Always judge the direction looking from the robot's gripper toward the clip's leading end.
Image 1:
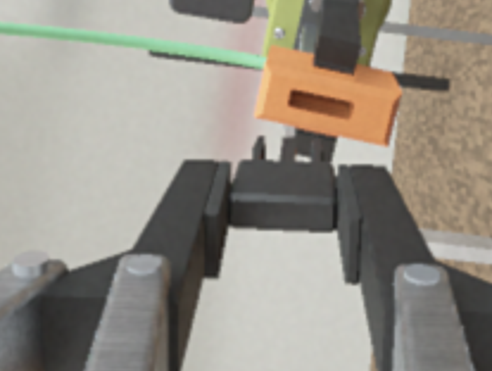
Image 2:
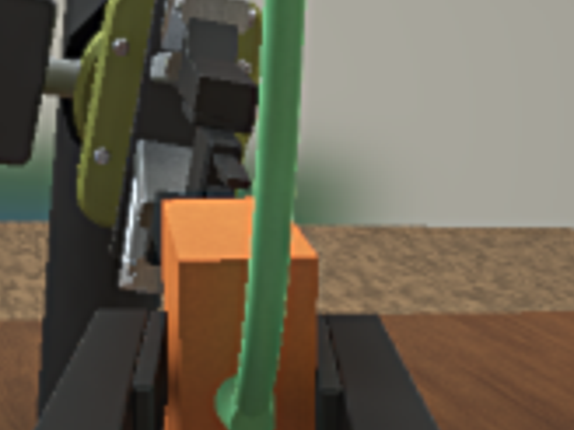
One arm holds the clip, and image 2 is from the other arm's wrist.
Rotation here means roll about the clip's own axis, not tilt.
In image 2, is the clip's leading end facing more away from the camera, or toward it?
Toward
